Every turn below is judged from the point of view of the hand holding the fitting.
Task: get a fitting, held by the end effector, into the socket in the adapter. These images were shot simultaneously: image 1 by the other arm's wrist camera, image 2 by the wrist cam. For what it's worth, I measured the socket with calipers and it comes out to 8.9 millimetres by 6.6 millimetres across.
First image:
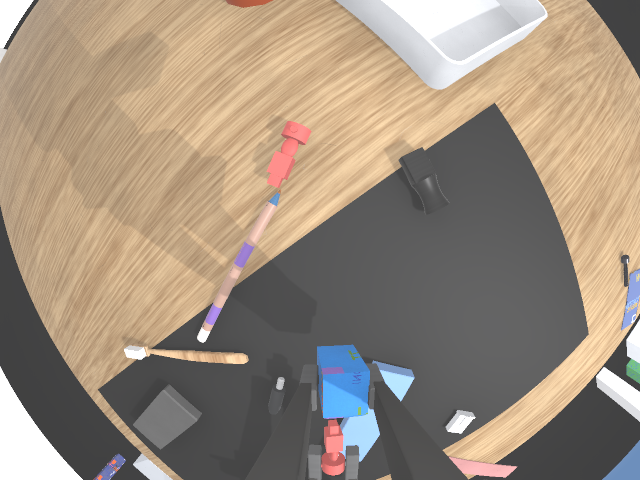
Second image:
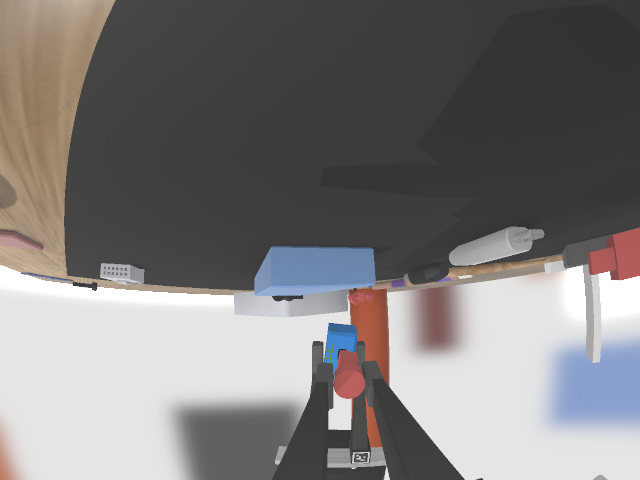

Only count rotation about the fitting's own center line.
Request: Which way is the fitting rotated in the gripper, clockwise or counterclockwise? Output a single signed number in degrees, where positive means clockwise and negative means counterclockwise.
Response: +11.7
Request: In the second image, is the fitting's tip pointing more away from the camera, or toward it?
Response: away
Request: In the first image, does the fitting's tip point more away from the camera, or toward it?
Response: toward
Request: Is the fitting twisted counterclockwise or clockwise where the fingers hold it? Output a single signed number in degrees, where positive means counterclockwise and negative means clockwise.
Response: -11.7
